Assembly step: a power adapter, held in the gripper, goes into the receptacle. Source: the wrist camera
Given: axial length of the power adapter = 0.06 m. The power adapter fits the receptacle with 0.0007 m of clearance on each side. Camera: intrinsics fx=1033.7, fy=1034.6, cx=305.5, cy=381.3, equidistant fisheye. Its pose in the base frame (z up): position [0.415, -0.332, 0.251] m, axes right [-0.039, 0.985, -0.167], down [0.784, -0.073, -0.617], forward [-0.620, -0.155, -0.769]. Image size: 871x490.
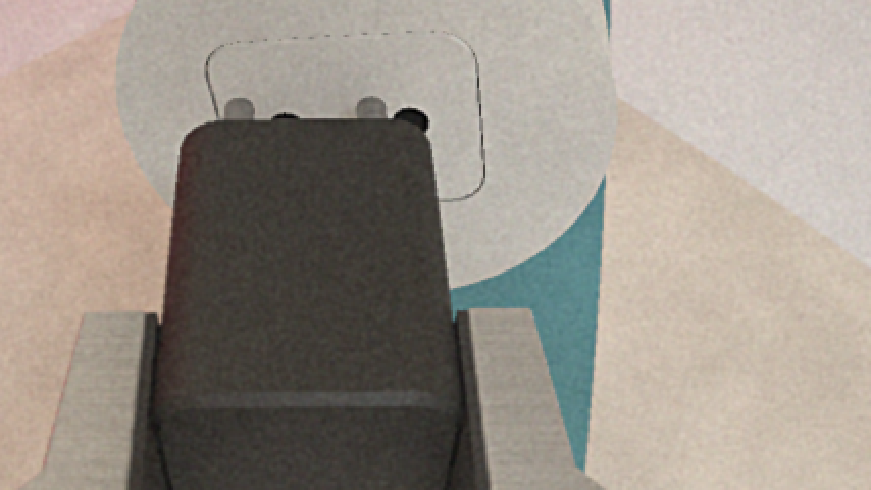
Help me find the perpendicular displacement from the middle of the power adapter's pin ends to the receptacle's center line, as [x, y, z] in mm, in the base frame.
[0.5, 4.8, -7.2]
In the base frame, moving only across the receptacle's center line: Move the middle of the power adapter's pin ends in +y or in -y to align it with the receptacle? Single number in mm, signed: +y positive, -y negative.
4.8
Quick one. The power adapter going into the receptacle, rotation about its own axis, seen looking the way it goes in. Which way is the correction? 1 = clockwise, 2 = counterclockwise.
2
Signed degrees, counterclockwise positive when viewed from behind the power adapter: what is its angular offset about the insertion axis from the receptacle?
-10
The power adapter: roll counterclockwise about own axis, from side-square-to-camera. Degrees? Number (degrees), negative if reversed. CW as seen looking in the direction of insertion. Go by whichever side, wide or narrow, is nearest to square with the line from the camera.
0
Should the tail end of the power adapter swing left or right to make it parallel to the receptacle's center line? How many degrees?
9 deg left
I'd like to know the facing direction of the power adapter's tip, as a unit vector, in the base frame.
[-1.00, -0.04, 0.06]
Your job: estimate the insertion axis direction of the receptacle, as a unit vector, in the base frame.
[-0.99, 0.10, 0.00]
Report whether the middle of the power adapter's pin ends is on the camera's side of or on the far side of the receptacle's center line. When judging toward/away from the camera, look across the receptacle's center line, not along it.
camera's side
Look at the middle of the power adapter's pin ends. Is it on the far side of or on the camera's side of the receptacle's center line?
camera's side
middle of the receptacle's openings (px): (348, 124)
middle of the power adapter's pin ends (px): (305, 106)
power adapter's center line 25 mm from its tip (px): (306, 230)
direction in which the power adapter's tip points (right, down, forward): [-0.01, -0.82, 0.58]
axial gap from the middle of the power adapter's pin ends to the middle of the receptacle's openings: 4.5 mm
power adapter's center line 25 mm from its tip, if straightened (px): (277, 223)
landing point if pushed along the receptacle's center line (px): (309, 88)
